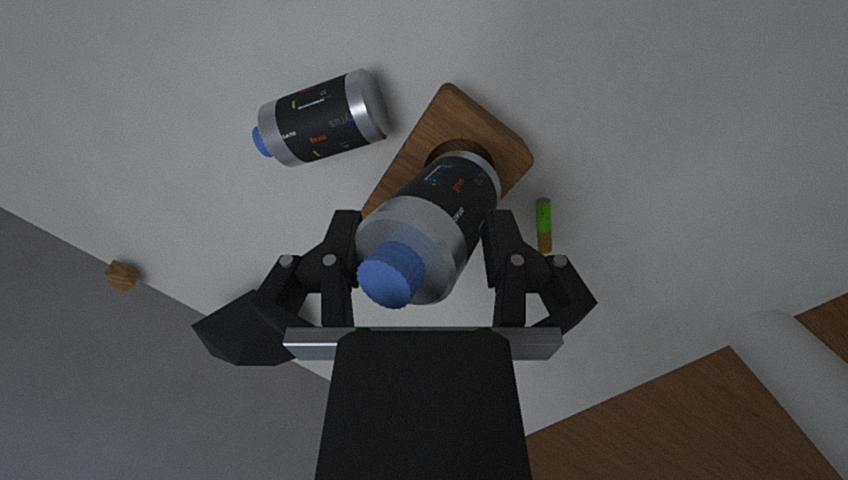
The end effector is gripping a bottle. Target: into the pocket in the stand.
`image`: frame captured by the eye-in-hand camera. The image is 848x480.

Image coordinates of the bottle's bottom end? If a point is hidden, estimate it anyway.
[462, 188]
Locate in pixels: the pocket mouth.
[458, 175]
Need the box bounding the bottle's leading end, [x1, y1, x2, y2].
[430, 153, 498, 219]
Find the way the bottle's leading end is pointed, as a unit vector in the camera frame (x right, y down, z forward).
[0.41, -0.51, 0.75]
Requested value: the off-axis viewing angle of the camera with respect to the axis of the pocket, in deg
20.4°
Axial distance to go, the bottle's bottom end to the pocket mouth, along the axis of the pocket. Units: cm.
2.8 cm
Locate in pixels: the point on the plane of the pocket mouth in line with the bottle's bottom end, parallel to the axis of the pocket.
[462, 170]
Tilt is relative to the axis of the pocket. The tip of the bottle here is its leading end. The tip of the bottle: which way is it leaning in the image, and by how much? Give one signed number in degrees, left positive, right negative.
-18.8°
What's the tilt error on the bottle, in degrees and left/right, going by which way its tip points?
18.8° right
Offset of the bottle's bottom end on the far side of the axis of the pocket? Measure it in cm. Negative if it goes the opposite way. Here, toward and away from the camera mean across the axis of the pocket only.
-0.3
